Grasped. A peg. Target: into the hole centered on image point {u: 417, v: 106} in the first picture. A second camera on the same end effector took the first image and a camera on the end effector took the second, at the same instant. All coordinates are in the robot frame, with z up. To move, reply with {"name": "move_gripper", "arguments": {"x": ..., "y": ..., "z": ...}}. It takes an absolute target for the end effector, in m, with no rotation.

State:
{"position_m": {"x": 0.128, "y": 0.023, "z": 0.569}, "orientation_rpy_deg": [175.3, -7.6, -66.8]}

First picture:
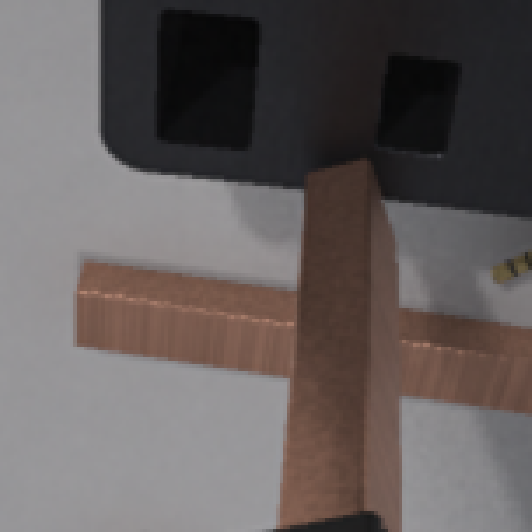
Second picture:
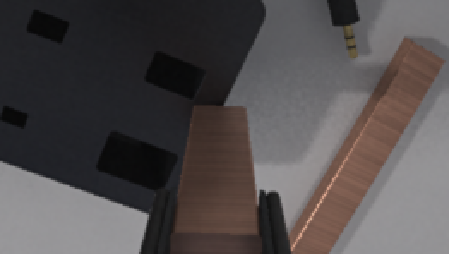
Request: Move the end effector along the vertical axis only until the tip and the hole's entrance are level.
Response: {"name": "move_gripper", "arguments": {"x": 0.128, "y": 0.023, "z": 0.565}}
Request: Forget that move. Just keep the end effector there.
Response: {"name": "move_gripper", "arguments": {"x": 0.128, "y": 0.023, "z": 0.569}}
